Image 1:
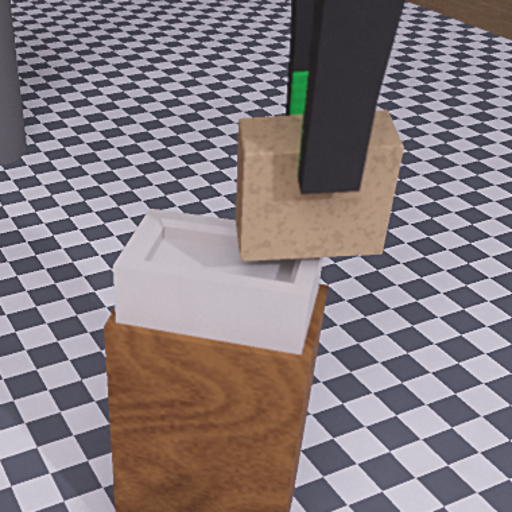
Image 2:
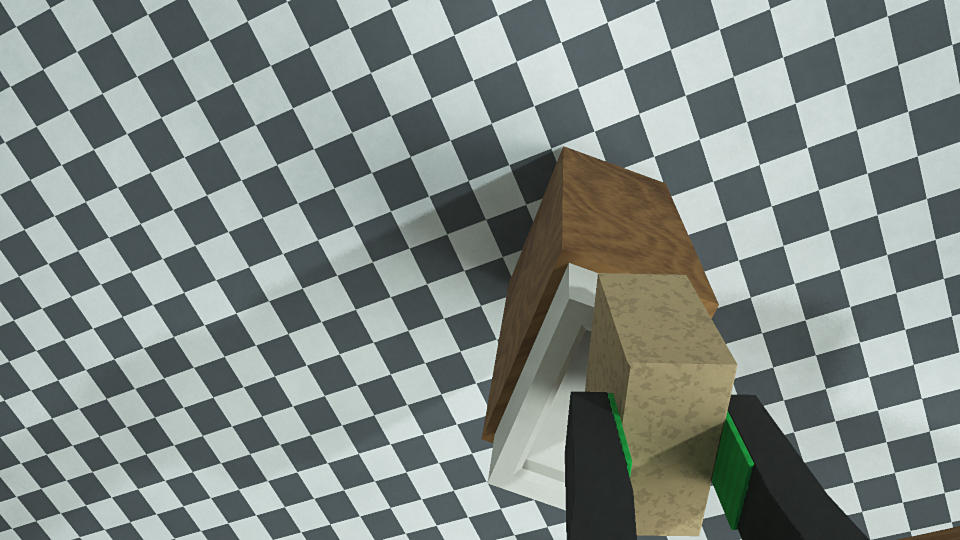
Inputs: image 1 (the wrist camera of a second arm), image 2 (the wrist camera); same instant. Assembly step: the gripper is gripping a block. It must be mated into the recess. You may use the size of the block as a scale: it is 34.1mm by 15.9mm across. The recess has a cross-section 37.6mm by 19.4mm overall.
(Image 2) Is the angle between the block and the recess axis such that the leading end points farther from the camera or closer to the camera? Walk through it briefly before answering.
If it were straight, the block would be seen about 31° from end-on
It's seen about 35° from end-on
Its rear end leans 35 - 31 = 4° farther from the camera, so its leading end points closer to the camera
Answer: Closer
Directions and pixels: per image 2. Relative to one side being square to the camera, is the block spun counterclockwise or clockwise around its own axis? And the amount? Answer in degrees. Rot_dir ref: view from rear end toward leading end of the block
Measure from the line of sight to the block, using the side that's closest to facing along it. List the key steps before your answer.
Across its leading end, its midline runs from [590, 351] to [669, 353]
Square to the camera, that would run from [592, 364] to [669, 340]
So it's rolled about 22° clockwise
Answer: 22 deg clockwise
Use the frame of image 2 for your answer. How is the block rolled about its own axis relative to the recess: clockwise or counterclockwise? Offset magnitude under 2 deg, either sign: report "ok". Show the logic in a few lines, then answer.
Across its leading end, its midline runs from [590, 351] to [669, 353]
Matched to the recess, that would run from [593, 341] to [666, 363]
So it's rolled about 17° counterclockwise
Answer: Counterclockwise
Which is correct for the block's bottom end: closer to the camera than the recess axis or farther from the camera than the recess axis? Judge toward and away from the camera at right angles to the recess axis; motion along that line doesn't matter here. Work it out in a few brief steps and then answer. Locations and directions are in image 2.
Image 2: leading end at [630, 352], recess at [595, 421]
Image 1: leading end at [306, 239], recess at [223, 248]
Let g be the gap along the axis, d the offset away from image 2's camera, and s the offset to the right in image 2
s ≈ 8.3 mm
In image 2 it looks -12.7 mm out along the axis: 0.58 g + 0.81 d - 0.04 s = -12.7
In image 1 it looks 3.2 mm out along the axis: 0.86 g - 0.15 d - 0.49 s = 3.2
Solving: g = 5.1 mm, d = -19.0 mm
Answer: Closer
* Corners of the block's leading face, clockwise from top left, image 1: [237, 224], [367, 217], [379, 254], [242, 261]
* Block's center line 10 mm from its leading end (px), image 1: [310, 205]
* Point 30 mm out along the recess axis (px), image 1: [229, 136]
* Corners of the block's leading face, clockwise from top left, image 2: [599, 274], [683, 275], [657, 422], [583, 421]
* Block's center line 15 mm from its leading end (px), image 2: [646, 400]
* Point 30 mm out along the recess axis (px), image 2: [602, 525]
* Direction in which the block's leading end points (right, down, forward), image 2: [0.00, -0.45, 0.89]
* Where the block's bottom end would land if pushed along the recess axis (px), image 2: [628, 339]
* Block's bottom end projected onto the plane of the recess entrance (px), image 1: [303, 257]
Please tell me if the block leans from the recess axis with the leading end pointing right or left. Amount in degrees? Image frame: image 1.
2 deg right
